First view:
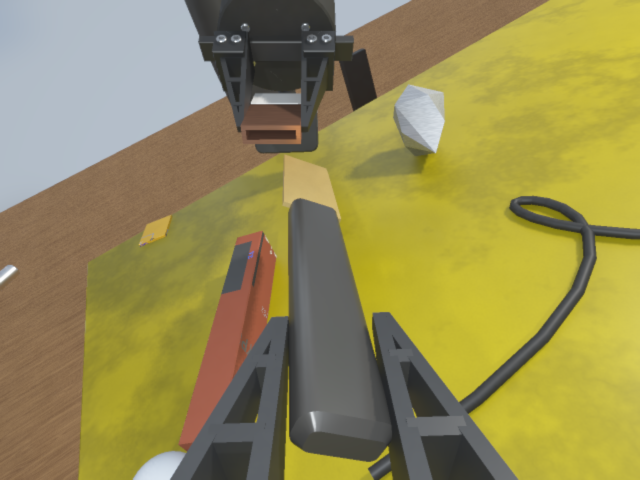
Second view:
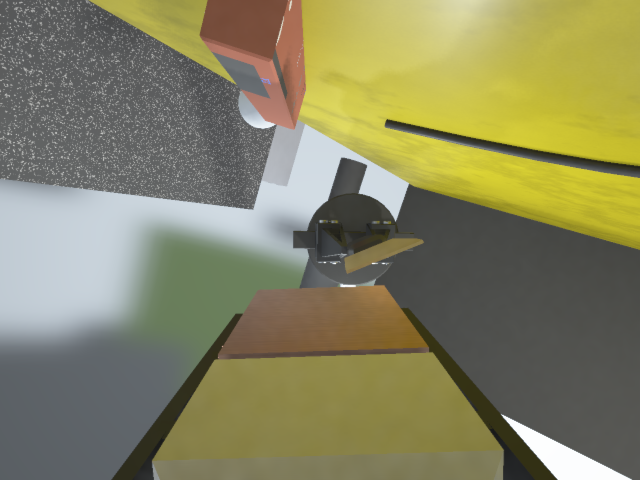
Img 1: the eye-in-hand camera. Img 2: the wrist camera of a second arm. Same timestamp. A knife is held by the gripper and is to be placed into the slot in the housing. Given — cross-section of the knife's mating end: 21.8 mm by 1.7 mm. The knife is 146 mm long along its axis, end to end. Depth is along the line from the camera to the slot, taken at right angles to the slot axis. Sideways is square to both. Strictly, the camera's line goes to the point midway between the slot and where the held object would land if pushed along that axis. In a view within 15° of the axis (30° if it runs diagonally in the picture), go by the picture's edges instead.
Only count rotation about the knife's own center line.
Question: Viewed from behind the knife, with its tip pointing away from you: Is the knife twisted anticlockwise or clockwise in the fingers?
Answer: clockwise
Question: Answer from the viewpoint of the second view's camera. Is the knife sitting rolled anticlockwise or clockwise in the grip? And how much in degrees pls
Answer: 23° anticlockwise
